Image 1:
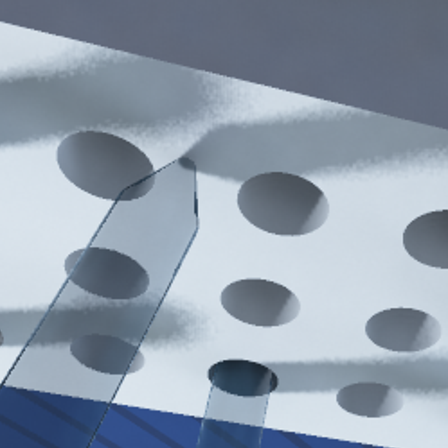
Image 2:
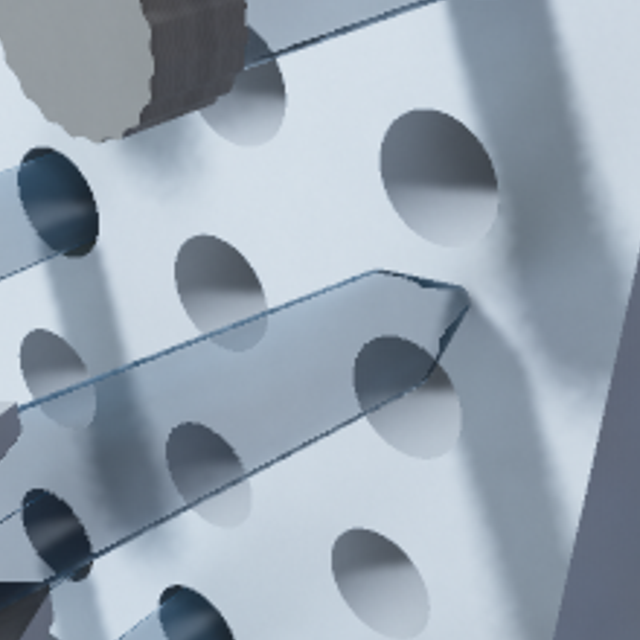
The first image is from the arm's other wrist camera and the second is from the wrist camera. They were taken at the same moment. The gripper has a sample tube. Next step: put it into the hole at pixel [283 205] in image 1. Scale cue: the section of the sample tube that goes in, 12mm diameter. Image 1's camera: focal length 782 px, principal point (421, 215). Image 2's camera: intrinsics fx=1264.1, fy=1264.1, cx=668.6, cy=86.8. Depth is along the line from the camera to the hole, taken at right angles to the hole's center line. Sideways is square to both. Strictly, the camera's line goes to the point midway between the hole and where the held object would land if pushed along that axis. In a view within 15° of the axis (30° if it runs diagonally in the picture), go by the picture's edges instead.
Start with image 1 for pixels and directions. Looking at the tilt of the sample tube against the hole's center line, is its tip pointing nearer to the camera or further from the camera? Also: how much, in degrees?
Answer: nearer, 3 degrees

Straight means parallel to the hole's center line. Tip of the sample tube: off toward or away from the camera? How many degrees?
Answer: Toward, 3°
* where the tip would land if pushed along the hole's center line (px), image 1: (186, 162)
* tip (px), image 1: (186, 164)
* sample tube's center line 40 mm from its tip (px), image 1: (58, 392)

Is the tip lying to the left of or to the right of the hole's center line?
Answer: left

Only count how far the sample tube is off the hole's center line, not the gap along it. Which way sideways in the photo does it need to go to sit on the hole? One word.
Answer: right
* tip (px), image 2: (458, 299)

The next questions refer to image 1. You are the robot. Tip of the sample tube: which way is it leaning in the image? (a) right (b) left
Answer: a
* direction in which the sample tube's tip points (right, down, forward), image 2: [0.47, -0.13, 0.87]
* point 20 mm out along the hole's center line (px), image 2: (271, 499)
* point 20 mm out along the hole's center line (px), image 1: (262, 305)
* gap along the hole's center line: 0.4 mm

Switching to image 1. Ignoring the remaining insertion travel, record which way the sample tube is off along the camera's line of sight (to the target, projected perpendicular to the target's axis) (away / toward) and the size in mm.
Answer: Toward, 3.7 mm

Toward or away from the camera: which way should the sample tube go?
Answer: Away from the camera
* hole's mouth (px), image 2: (406, 398)
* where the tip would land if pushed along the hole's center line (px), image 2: (460, 297)

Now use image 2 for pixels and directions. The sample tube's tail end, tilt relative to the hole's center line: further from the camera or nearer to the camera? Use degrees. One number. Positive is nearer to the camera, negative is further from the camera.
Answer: 5
